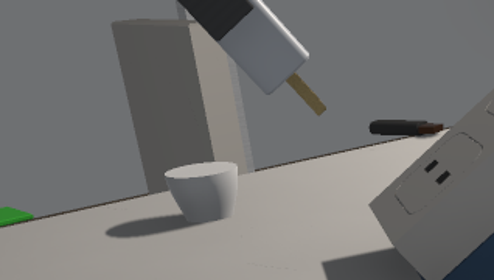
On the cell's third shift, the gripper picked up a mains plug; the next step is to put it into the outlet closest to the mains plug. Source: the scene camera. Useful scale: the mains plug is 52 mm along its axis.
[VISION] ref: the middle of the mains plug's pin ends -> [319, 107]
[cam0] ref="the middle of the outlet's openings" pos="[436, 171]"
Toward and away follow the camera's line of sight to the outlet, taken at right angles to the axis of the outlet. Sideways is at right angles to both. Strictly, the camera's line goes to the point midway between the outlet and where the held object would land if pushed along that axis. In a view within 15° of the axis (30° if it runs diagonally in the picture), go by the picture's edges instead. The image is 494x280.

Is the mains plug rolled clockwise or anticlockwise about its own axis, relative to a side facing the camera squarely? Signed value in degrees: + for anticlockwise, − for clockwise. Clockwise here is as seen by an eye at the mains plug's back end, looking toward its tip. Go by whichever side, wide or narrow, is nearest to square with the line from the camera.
-1.0
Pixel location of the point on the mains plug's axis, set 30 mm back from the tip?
[257, 39]
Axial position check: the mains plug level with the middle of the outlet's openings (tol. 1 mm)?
no
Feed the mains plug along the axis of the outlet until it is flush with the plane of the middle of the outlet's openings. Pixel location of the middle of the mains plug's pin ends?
[405, 201]
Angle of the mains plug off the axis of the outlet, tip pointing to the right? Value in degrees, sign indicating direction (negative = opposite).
0.0
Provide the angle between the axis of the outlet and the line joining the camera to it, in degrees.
74.3°
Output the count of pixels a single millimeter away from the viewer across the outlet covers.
0.7
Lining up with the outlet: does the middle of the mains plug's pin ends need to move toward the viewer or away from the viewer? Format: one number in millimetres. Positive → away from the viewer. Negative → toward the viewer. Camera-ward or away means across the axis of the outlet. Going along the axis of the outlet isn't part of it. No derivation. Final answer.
0.2
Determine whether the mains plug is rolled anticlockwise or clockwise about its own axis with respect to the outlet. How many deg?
anticlockwise, 0.4°
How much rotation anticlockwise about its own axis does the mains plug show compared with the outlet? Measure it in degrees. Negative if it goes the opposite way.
0.4
